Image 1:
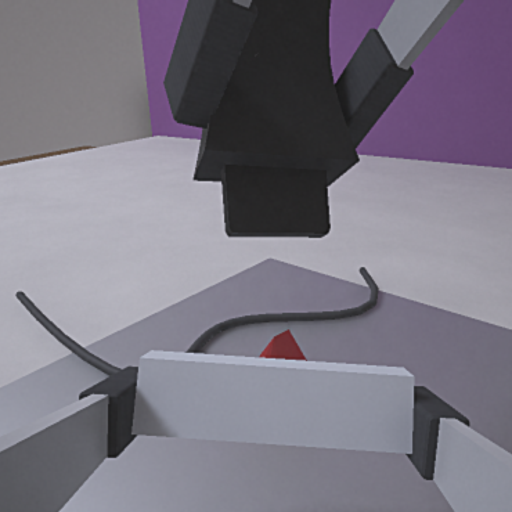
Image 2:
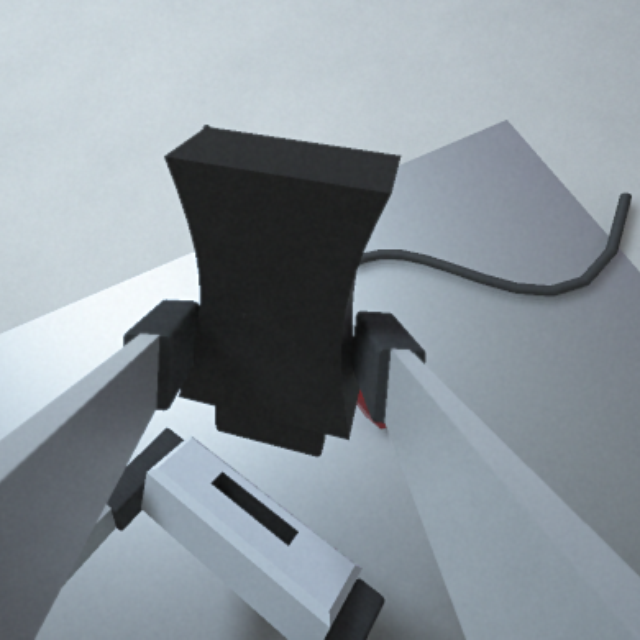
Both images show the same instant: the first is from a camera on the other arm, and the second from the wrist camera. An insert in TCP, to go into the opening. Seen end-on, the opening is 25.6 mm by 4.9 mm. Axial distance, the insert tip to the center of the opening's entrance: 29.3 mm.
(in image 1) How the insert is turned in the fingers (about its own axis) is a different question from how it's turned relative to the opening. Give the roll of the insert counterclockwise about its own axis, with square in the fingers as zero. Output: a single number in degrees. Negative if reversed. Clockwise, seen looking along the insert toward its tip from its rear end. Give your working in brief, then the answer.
Across its tip, its midline runs from (230, 235) to (325, 235)
Square in the fingers, that would run from (234, 231) to (319, 238)
So it's rolled about 14° clockwise
Answer: -14
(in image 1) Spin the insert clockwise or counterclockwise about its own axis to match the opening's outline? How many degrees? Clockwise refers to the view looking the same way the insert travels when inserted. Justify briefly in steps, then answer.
Across its tip, its midline runs from (230, 235) to (325, 235)
Matched to the opening, that would run from (229, 239) to (329, 231)
So it's rolled about 18° counterclockwise
Answer: 18 deg clockwise
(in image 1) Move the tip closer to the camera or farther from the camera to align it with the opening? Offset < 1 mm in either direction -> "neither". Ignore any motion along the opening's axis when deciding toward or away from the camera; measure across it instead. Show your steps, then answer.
Image 1: tip at (279, 235), opening at (272, 360)
Image 2: tip at (269, 437), opening at (253, 507)
Let g be the gap along the axis, d the offset away from image 1's camera, and s the offset to the right in image 1
s ≈ -0.5 mm
In image 1 it looks 29.4 mm out along the axis: 1.0 g - 0.05 d = 29.4
In image 2 it looks 14.6 mm out along the axis: 0.57 g + 0.77 d - 0.27 s = 14.6
Solving: g = 29.3 mm, d = -2.9 mm
Answer: Farther
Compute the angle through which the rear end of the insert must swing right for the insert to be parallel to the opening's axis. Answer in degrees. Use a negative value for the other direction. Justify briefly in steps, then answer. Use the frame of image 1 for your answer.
Tip at (279, 235)
50 mm back along its center line: (263, 26)
If it were straight, that would be at (292, 40)
The difference has a component of 29.4 px left
At about 4.13 px/mm, that's 29.4 / 4.13 = 7.1 mm
Its rear end leans asin(7.1 / 50) = 8° that way, so its tip points right
Answer: 8
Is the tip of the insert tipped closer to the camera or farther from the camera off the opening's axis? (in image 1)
Farther
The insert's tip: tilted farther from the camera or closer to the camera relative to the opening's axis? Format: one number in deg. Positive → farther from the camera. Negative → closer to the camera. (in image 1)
5
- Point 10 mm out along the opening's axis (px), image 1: (275, 318)
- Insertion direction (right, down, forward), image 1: [-0.07, 0.99, -0.12]
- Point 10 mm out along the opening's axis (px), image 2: (261, 482)
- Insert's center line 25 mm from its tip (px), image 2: (275, 353)
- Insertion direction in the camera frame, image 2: [-0.24, 0.84, 0.48]
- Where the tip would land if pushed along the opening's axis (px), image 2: (245, 514)
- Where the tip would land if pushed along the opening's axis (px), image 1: (270, 359)
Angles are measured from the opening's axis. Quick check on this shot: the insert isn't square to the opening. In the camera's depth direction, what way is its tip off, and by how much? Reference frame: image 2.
Away from the camera, 2°
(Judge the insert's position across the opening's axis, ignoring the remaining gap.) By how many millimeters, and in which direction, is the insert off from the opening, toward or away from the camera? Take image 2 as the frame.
2.8 mm toward the camera
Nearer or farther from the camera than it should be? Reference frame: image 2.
nearer
